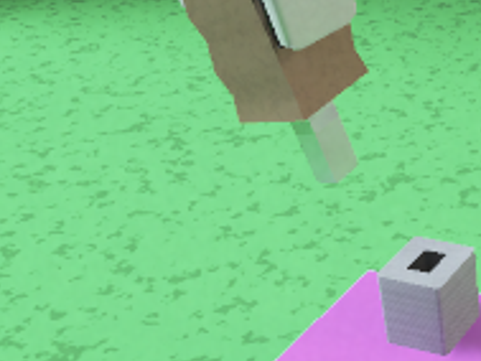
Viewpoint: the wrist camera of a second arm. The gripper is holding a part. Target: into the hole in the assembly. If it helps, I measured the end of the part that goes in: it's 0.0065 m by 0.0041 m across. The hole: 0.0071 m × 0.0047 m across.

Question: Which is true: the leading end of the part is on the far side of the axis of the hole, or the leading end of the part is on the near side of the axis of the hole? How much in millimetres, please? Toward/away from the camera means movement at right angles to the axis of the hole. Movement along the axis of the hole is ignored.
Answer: 2.1 mm to the near side
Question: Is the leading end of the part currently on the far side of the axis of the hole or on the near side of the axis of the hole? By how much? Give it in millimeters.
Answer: 2.1 mm to the near side
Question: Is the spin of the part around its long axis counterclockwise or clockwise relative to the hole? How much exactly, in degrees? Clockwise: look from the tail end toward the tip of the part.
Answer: Hard to tell from this view: somewhere between 19° clockwise and 11° counterclockwise. A closer look or another angle would help.
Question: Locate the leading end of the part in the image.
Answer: (339,174)
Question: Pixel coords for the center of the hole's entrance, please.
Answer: (426,261)
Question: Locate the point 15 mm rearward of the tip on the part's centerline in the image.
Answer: (302,89)
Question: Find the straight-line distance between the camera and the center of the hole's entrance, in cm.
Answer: 18.0 cm
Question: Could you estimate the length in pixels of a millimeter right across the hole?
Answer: 5.5
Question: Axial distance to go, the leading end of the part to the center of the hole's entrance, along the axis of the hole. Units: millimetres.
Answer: 19.6 mm
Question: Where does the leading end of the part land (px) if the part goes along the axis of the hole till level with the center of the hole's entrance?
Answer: (356,275)
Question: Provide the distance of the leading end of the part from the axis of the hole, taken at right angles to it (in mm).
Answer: 12.9
